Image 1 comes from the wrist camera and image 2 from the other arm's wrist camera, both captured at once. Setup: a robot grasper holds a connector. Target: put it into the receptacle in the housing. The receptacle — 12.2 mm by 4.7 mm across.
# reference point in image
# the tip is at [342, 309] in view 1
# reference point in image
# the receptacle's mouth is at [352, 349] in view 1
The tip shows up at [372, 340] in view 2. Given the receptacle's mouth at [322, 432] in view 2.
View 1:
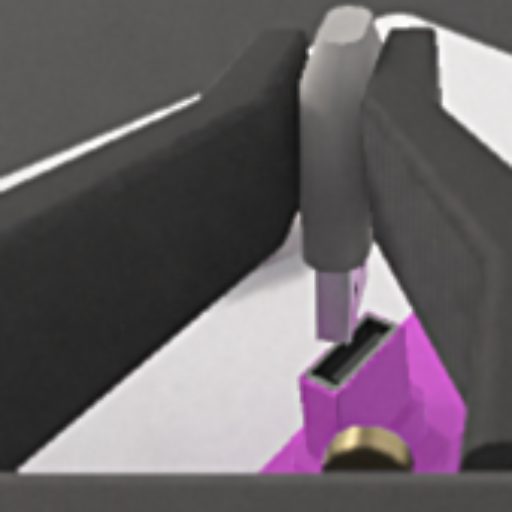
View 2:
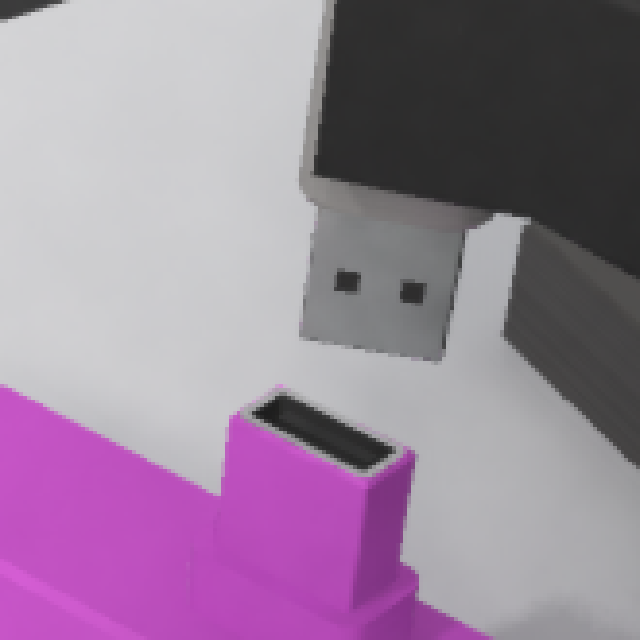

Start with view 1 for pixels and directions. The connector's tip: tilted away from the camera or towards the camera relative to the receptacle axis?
Away

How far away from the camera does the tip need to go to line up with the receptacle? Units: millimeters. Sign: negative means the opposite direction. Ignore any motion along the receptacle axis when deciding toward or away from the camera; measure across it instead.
2.9

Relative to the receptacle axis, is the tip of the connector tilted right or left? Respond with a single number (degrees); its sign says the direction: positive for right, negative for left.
-5

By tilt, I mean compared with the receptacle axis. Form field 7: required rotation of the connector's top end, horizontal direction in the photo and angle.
Left, 5°

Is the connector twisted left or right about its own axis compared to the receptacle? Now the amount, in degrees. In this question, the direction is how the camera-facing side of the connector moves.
29° right

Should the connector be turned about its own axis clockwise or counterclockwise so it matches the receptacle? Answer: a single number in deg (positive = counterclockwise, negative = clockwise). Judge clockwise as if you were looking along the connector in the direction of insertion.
-29

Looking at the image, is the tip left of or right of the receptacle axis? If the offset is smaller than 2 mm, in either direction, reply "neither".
neither

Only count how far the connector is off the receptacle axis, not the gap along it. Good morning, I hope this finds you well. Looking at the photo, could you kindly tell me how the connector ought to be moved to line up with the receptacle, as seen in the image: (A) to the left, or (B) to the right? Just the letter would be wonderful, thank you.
B

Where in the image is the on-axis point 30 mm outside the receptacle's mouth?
[332, 161]

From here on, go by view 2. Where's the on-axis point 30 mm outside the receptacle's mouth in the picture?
[368, 102]

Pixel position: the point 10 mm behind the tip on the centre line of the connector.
[391, 225]

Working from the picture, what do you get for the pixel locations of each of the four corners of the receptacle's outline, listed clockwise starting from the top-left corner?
[248, 415], [282, 392], [397, 450], [364, 473]

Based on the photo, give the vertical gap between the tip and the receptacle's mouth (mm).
9.4

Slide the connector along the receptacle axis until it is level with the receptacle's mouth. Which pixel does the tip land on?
[357, 437]

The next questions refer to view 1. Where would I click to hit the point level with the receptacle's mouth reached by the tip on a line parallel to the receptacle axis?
[348, 366]

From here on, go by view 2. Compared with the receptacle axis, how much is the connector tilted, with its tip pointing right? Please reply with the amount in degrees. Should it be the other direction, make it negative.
-1

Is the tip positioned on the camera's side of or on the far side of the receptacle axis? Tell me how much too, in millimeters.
0.1 mm to the camera's side
